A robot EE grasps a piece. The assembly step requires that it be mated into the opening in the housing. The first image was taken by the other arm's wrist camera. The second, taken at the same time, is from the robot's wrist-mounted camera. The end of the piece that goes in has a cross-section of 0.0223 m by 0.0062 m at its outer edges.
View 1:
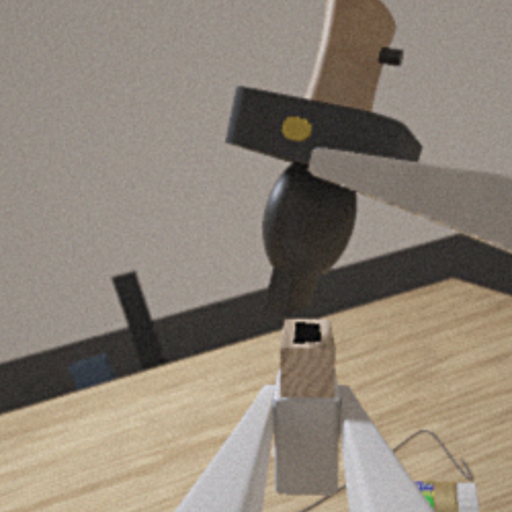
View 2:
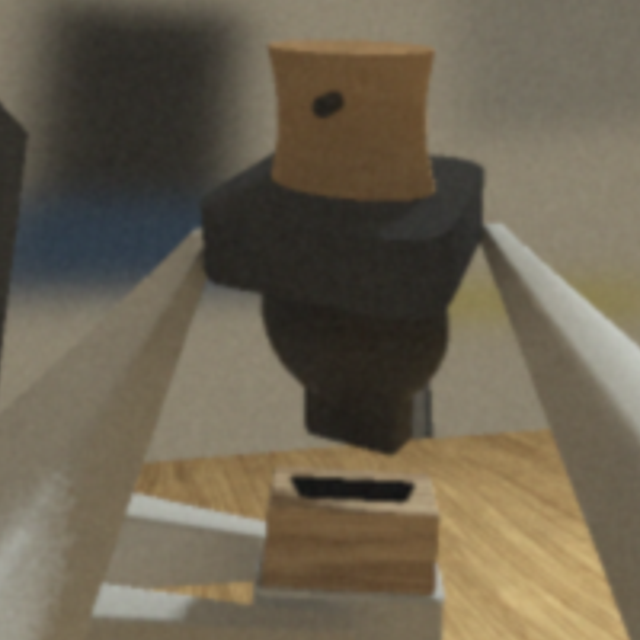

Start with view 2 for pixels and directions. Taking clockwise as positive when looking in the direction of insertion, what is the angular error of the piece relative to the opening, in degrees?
22°

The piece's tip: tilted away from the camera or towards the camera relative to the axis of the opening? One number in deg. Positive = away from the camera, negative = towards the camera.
+14

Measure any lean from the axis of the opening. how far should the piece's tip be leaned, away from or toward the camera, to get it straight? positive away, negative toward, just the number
-14°

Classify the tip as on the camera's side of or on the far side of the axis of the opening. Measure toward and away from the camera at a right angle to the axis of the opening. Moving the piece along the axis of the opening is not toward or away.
Far side

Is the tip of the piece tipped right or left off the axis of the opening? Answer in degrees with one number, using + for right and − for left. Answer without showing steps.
+4

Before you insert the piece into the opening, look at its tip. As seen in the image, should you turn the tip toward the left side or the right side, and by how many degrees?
The left side, 4 degrees
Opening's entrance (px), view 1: [307, 331]
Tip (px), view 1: [289, 306]
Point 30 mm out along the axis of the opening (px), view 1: [308, 225]
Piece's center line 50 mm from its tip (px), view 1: [335, 124]
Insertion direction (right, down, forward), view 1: [-0.01, 0.99, 0.17]
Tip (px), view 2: [354, 435]
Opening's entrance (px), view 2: [352, 489]
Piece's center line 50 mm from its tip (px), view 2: [350, 188]
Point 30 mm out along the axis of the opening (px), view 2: [362, 323]
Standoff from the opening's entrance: 7.3 mm
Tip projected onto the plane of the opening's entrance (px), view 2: [351, 474]
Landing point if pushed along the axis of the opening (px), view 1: [289, 331]

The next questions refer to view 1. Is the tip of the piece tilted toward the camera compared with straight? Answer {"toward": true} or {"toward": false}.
{"toward": false}

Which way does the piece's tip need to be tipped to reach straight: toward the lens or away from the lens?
Toward the lens, by 5°.
